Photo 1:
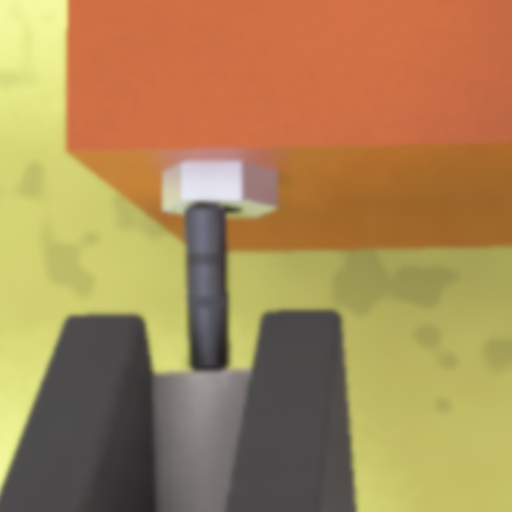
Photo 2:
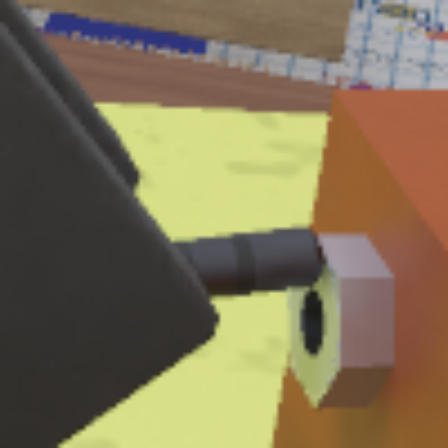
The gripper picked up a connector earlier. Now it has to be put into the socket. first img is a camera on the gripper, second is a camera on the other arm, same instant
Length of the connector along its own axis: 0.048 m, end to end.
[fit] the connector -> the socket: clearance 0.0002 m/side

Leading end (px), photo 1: (205, 203)
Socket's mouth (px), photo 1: (220, 209)
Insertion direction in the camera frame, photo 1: [-0.02, -0.99, 0.11]
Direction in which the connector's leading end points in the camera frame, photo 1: [-0.03, -1.00, 0.01]
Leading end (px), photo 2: (316, 255)
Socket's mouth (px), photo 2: (313, 322)
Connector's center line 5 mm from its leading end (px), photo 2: (232, 265)
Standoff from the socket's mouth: 0.3 mm
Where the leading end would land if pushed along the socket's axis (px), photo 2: (321, 255)
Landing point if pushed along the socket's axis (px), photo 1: (205, 200)

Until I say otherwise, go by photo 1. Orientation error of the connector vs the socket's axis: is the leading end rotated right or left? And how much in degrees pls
1° left

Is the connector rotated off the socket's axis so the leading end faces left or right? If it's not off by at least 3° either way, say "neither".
neither

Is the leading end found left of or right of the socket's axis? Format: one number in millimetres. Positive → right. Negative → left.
-1.3

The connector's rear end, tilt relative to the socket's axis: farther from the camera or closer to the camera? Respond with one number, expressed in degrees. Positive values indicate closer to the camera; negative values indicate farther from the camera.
-6

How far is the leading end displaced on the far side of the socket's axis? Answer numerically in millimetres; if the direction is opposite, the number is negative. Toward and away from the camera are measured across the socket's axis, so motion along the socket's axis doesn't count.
-3.9

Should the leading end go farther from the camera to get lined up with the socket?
Yes

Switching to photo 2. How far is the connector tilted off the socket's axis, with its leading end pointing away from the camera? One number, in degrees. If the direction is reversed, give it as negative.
-3
